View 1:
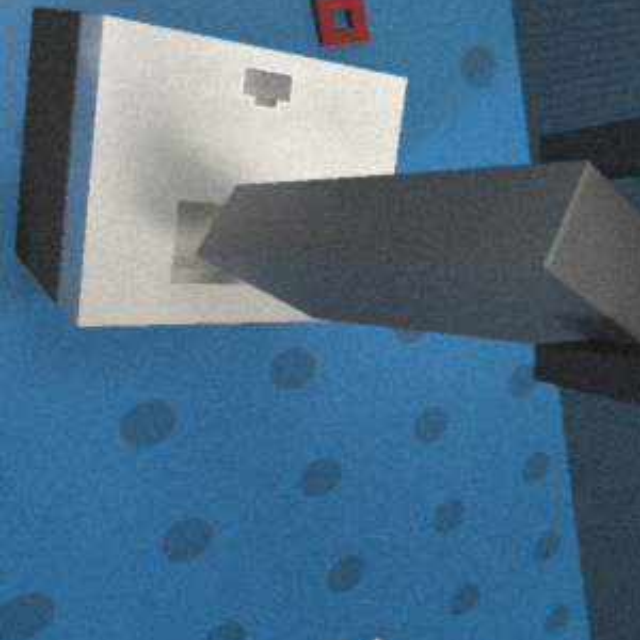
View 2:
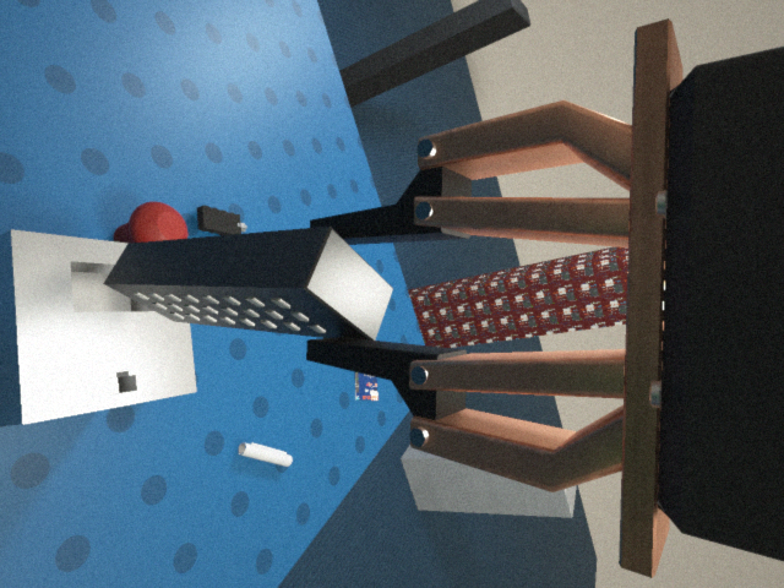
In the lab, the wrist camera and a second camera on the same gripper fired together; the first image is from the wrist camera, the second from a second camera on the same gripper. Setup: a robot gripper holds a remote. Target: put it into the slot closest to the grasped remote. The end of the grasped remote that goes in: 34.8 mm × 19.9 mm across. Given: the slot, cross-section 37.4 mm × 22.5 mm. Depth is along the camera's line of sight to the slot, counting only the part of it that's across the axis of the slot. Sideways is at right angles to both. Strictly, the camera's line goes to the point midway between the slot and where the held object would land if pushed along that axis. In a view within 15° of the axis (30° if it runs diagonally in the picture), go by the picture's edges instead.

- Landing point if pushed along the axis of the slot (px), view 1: x=242, y=236

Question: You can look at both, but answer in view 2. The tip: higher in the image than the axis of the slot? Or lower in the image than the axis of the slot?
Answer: Lower

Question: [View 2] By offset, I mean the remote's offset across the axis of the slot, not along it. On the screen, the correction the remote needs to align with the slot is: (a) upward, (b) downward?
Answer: (a) upward
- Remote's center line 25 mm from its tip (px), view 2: x=181, y=284
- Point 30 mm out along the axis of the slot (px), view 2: x=154, y=275
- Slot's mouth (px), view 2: x=115, y=288
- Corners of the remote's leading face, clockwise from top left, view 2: x=127, y=245, x=191, y=284, x=172, y=319, x=104, y=283

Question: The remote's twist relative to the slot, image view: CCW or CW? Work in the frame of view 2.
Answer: CW

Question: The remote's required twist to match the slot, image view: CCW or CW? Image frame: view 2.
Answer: CCW
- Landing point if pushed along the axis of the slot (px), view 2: x=120, y=293

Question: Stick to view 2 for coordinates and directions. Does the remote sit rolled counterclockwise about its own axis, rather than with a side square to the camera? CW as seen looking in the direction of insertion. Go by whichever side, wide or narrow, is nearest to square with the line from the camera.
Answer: No

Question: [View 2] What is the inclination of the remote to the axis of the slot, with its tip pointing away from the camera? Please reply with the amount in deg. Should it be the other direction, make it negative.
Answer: +10

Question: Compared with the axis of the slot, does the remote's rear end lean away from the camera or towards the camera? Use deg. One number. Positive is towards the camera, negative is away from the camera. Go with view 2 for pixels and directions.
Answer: +10
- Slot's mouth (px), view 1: x=249, y=245

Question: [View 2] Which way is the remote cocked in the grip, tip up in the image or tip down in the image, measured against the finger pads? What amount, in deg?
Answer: 0°

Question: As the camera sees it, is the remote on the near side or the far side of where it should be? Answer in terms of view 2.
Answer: the far side
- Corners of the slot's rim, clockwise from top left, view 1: x=178, y=200, x=321, y=211, x=311, y=285, x=170, y=283

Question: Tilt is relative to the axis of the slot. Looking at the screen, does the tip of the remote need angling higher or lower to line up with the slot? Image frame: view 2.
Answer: Lower

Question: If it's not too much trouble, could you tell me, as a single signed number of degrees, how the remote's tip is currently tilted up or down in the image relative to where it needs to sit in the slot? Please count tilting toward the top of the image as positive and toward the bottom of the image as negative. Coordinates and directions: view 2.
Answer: +9°
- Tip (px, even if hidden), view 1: x=275, y=254

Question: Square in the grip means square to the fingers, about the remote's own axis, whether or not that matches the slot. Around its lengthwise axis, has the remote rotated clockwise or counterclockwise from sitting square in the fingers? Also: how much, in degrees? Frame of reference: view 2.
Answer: 28° clockwise
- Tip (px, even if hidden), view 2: x=151, y=284
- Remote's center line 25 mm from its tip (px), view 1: x=329, y=256

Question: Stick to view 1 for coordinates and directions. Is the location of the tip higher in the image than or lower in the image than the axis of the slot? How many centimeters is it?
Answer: 0.1 cm higher

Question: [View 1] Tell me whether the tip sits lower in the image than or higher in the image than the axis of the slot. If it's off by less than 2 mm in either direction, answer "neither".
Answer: neither
